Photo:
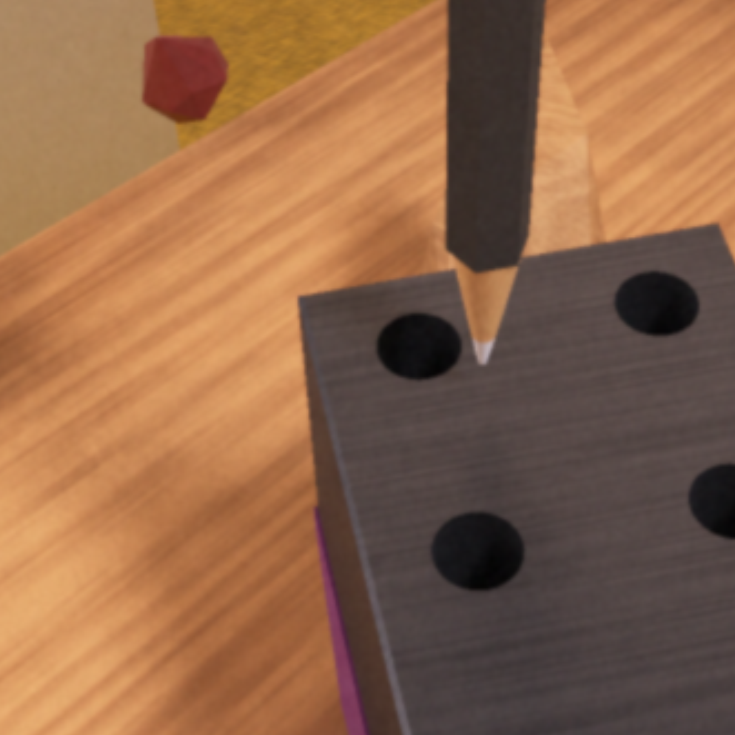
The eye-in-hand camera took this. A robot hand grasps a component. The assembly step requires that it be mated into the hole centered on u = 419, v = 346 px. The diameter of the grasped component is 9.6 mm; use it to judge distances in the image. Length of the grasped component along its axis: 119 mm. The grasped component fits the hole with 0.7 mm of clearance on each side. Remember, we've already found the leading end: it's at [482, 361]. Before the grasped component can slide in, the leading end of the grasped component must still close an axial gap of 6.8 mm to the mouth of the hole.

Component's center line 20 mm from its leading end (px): [487, 249]
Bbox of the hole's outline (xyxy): [376, 313, 461, 380]
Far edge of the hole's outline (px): [420, 312]
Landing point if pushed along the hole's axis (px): [481, 395]
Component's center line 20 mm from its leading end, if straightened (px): [487, 249]
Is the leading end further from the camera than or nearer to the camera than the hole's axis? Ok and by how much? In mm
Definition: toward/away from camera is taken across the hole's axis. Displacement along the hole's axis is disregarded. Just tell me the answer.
7.7 mm nearer
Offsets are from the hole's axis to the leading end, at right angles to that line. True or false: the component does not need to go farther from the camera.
False
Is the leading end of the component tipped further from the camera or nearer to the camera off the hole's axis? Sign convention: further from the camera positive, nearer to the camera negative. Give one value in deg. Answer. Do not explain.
0
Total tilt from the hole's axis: 0°
